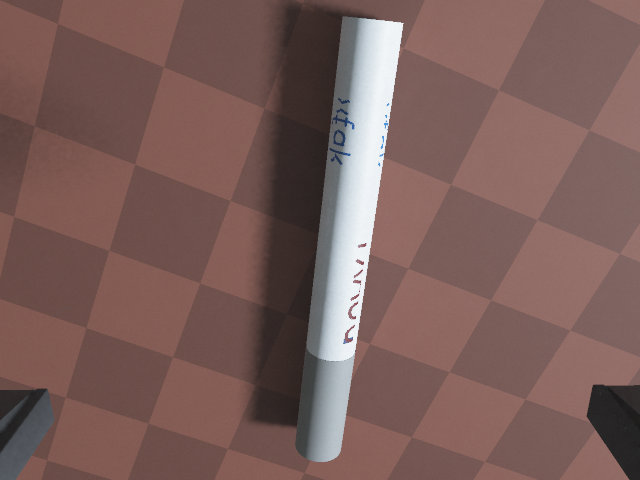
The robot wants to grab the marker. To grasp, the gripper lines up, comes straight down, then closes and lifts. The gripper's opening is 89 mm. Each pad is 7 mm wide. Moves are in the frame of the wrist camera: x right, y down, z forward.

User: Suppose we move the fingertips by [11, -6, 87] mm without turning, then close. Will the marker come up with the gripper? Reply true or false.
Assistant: true

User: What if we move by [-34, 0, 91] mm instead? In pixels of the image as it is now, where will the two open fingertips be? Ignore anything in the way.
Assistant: [79, 323] and [351, 321]

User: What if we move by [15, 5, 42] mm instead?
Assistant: [197, 374] and [569, 371]

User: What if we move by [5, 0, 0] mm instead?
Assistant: [83, 403] and [618, 399]

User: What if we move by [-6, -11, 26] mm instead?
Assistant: [81, 318] and [501, 315]

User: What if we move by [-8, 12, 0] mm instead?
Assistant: [5, 477] and [541, 473]
